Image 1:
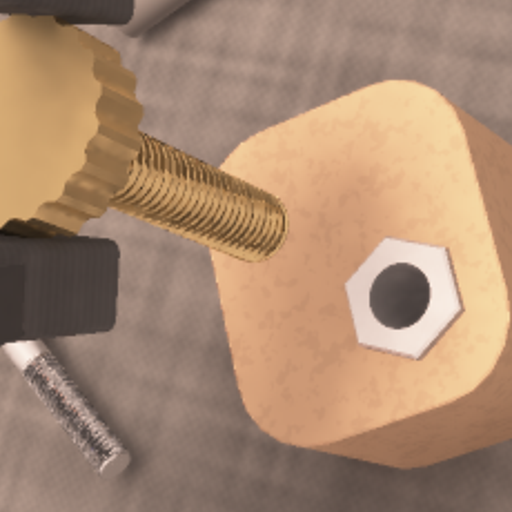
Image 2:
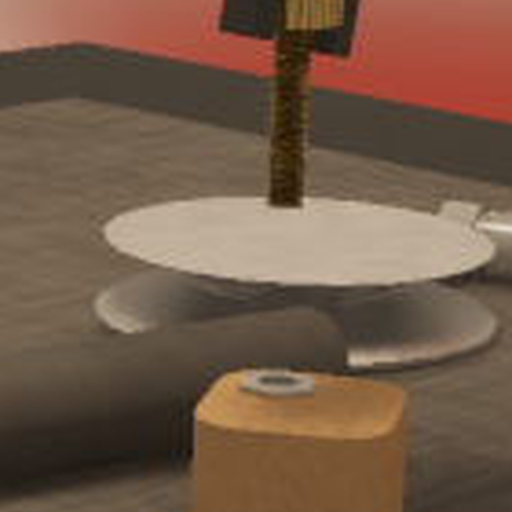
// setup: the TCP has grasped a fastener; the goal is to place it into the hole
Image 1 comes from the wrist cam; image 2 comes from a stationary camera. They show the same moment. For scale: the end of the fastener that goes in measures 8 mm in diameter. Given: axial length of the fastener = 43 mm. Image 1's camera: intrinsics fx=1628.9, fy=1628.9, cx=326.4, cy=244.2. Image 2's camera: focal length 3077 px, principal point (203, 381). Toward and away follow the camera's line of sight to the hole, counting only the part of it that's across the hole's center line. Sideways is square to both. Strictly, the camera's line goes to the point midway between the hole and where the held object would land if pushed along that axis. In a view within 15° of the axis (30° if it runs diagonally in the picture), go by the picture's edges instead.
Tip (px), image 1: (258, 228)
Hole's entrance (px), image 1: (399, 295)
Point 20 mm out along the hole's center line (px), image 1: (327, 264)
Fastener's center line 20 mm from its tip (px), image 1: (157, 183)
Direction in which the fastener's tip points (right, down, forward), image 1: [0.46, 0.21, 0.87]
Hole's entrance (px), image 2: (278, 380)
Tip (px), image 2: (284, 205)
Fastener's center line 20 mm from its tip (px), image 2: (289, 106)
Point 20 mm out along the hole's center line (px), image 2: (282, 284)
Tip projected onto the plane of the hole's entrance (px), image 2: (276, 381)
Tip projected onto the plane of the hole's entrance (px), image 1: (400, 290)
